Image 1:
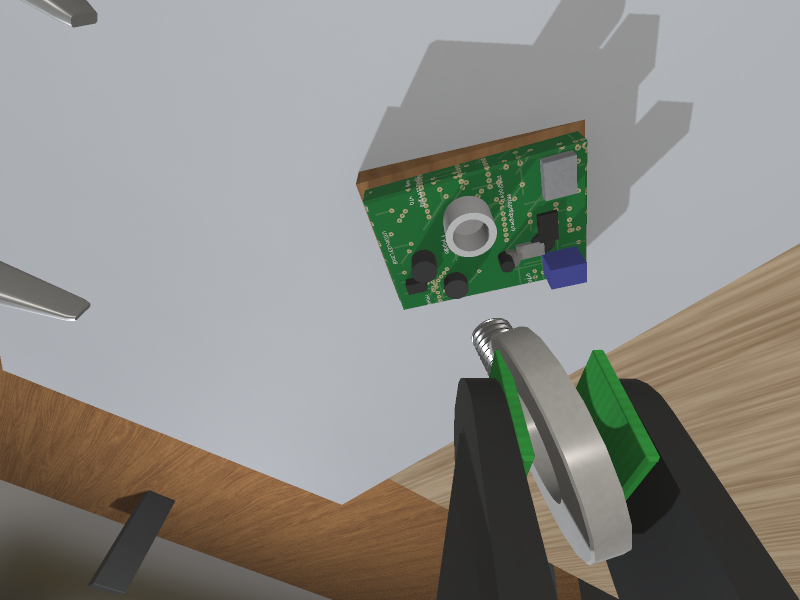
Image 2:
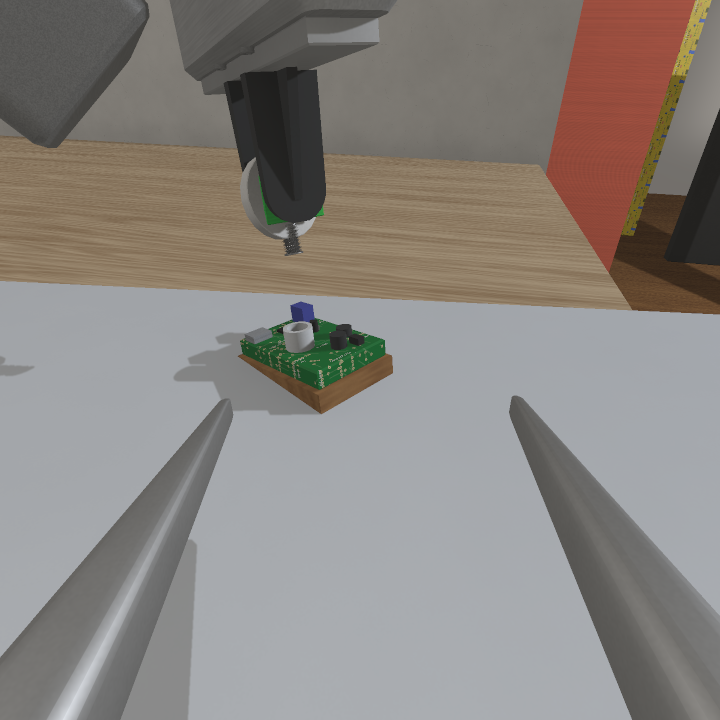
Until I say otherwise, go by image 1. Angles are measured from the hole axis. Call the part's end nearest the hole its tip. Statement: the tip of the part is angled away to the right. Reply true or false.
false
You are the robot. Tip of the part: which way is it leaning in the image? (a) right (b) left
b
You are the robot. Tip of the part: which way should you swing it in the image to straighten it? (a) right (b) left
a
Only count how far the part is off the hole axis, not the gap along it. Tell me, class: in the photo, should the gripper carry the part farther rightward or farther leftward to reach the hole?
It should carry it farther rightward.
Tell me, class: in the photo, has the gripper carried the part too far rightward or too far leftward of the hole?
It has carried it too far leftward.
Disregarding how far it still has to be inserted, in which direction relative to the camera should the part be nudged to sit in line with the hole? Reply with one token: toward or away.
toward
